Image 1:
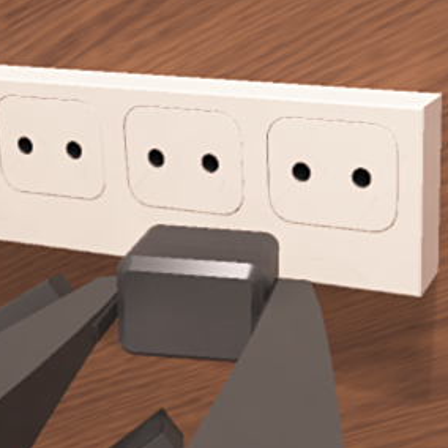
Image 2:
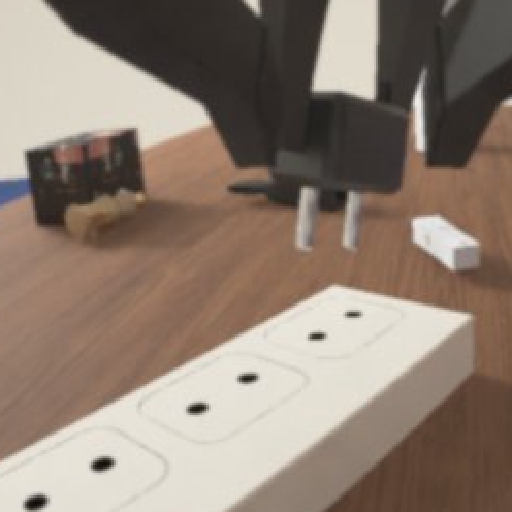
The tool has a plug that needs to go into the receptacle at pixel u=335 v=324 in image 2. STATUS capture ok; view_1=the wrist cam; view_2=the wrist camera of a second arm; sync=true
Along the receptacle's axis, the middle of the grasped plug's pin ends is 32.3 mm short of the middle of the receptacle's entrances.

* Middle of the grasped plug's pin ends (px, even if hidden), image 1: [229, 245]
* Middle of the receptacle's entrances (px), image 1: [331, 175]
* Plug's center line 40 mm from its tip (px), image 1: [188, 314]
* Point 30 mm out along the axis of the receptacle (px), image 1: [287, 205]
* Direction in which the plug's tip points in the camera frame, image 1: [0.02, -0.27, 0.96]
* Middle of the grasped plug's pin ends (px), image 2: [327, 248]
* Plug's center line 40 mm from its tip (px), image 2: [345, 101]
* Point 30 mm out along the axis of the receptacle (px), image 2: [329, 234]
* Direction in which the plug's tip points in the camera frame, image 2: [-0.12, 0.99, 0.12]
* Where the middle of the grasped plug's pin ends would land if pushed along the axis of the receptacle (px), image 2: [335, 354]
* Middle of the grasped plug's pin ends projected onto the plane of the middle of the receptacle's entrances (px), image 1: [282, 208]

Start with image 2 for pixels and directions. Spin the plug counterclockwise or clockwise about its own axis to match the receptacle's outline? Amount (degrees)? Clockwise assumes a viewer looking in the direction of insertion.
Counterclockwise, 3.6 degrees

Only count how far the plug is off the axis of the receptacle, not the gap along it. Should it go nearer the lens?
No

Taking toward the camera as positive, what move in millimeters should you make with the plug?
-20.2 mm

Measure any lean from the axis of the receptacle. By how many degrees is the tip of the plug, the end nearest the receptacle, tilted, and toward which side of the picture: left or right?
10.6° to the left

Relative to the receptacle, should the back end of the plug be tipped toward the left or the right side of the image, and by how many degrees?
Toward the left side, 10.6 degrees

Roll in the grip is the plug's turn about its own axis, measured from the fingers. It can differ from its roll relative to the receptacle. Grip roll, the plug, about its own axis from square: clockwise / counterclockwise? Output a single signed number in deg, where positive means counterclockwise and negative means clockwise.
-3.6

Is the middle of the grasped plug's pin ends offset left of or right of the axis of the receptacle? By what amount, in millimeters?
Left, 0.7 mm

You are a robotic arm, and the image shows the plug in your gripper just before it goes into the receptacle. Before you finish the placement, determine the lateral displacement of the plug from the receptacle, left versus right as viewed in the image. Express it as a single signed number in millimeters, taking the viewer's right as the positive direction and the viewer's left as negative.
-0.7 mm

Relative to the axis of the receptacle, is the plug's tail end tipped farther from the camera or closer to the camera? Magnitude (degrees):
Farther, 11.6 degrees

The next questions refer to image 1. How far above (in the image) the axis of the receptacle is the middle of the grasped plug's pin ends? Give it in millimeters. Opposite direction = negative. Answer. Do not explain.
-12.0
